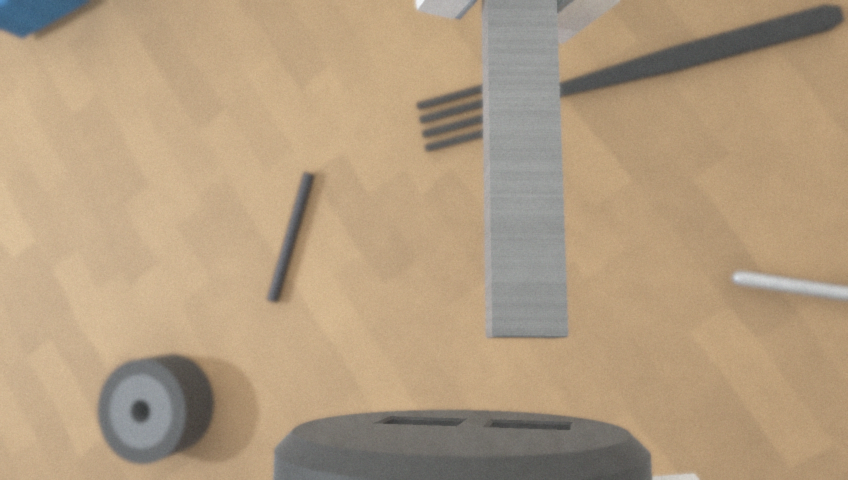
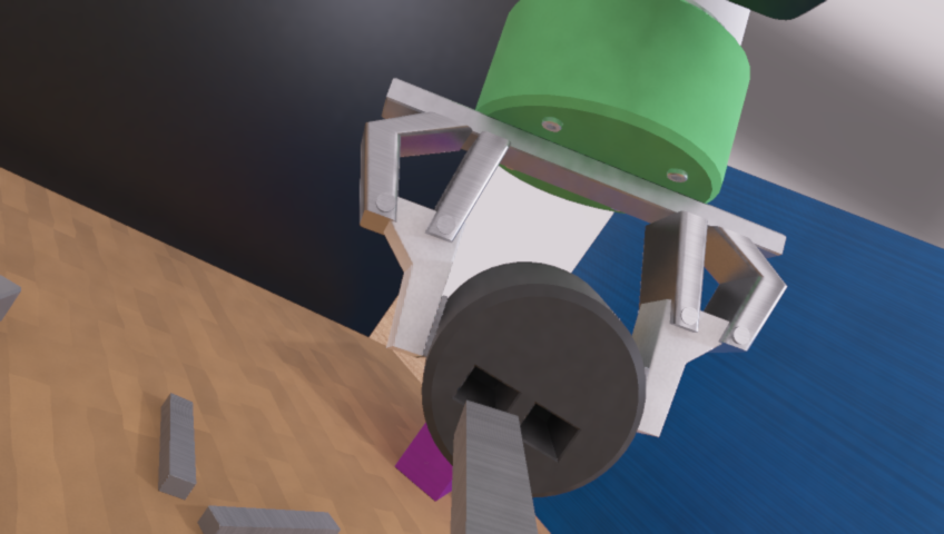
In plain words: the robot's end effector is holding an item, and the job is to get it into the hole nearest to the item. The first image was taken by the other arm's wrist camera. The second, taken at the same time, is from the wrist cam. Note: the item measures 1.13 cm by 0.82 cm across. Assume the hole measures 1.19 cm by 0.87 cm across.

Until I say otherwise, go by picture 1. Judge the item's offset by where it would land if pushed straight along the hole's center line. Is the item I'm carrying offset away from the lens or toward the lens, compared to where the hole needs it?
It's offset away from the lens.
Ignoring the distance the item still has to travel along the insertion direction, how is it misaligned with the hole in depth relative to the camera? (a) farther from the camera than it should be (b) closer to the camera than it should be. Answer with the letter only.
a
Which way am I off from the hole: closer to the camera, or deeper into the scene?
Deeper into the scene.
